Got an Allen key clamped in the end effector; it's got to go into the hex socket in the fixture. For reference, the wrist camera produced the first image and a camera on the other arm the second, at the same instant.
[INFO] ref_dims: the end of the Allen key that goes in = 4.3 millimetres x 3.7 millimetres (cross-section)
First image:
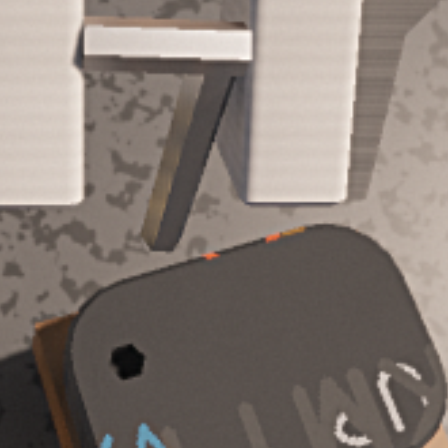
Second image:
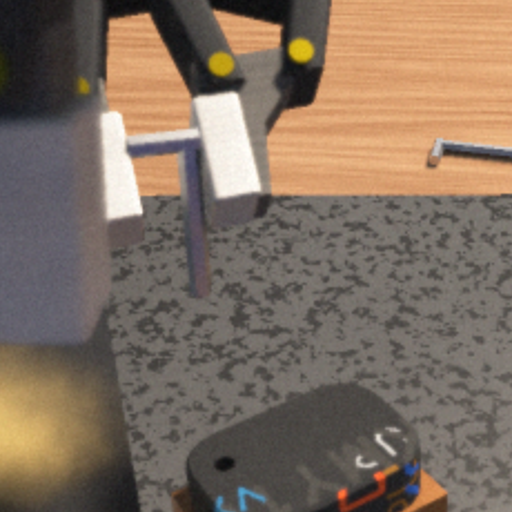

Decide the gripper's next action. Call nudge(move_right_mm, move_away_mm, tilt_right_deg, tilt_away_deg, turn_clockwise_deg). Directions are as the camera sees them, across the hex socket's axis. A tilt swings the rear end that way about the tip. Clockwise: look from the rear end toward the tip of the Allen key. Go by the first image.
nudge(-0.6, -1.3, -2, -8, -16)
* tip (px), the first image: (160, 236)
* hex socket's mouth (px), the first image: (127, 361)
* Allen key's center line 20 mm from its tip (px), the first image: (195, 123)
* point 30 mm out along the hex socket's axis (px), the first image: (143, 288)
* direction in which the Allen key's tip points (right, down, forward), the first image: [-0.09, 0.53, 0.84]
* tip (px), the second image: (201, 294)
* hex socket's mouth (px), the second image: (224, 464)
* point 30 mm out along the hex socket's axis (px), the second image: (206, 351)
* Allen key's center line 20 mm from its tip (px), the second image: (192, 196)
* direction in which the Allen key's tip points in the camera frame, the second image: [0.05, 0.90, 0.43]
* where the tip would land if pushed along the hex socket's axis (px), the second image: (227, 459)
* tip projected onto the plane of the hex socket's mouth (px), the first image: (133, 353)
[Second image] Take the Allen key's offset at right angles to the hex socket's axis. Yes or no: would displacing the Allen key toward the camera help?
Yes
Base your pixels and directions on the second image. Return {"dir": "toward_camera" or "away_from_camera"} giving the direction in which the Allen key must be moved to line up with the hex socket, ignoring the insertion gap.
{"dir": "toward_camera"}
